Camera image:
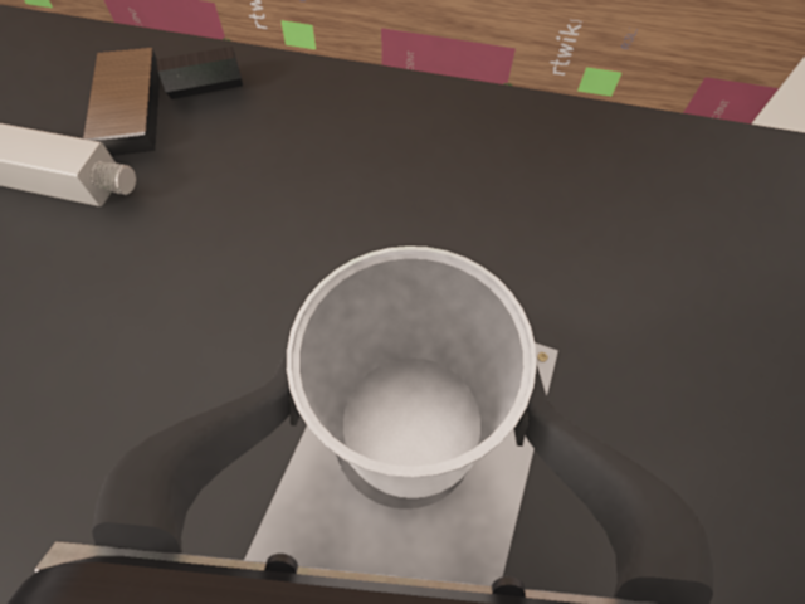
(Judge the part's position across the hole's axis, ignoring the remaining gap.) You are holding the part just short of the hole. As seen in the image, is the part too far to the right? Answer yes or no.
Yes
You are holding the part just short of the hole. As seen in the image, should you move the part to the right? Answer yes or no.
No
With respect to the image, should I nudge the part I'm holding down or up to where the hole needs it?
up
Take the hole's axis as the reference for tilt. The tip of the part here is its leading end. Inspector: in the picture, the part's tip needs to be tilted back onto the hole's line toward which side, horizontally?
Left
